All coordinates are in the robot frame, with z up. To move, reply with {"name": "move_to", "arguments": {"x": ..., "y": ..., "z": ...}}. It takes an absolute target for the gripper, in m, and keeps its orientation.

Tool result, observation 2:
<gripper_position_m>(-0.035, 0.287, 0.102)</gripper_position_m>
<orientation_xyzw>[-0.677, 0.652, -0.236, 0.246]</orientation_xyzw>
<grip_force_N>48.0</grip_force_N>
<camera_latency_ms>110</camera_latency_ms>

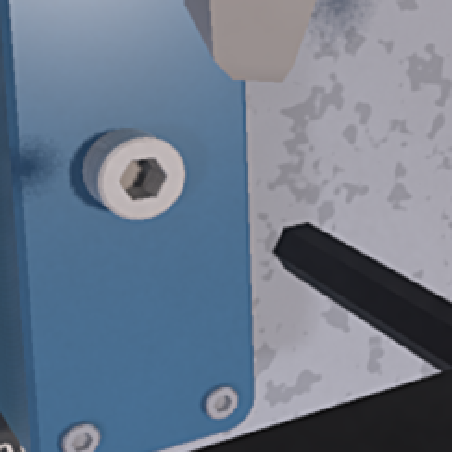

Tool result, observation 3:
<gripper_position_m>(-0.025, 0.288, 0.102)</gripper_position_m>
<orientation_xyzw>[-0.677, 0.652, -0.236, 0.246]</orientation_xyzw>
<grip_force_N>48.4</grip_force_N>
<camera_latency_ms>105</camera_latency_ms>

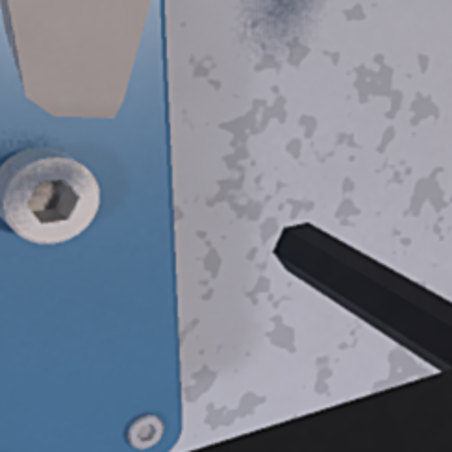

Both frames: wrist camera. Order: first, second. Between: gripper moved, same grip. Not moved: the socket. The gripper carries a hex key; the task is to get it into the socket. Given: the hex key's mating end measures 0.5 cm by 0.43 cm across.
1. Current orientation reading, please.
[-0.677, 0.652, -0.236, 0.246]
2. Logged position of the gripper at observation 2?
(-0.035, 0.287, 0.102)
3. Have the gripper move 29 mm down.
{"name": "move_to", "arguments": {"x": -0.025, "y": 0.288, "z": 0.073}}
